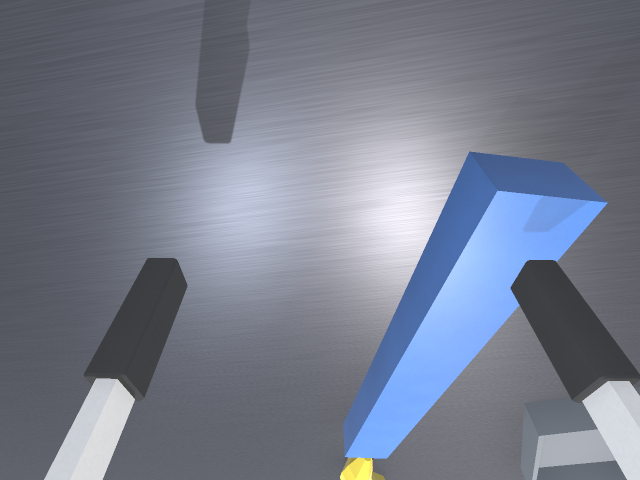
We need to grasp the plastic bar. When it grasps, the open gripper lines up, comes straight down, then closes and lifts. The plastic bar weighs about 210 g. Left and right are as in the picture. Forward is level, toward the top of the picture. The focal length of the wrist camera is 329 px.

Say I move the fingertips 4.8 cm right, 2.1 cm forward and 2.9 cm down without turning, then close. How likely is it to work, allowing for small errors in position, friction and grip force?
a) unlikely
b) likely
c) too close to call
c
